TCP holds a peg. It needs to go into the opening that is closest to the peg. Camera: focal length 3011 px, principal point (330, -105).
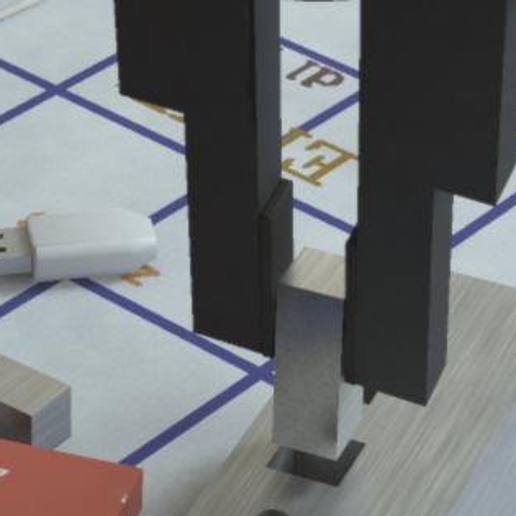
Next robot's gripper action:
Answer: It's lined up and straight, so slide it straight in.
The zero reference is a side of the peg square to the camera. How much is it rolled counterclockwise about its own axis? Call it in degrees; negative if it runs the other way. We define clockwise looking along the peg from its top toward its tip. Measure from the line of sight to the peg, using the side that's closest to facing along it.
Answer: -20.5
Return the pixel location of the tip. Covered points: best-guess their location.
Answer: (316, 432)
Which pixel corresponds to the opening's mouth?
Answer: (316, 455)
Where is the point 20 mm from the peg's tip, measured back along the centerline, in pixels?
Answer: (320, 340)
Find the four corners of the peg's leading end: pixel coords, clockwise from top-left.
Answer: (298, 405), (361, 422), (336, 460), (271, 442)
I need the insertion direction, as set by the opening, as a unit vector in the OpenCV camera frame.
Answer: [-0.04, 0.89, 0.45]
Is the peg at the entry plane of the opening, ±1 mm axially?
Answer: no
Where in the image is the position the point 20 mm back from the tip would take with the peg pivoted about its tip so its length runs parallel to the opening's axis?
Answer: (321, 340)
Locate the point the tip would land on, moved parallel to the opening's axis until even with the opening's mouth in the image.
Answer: (315, 455)
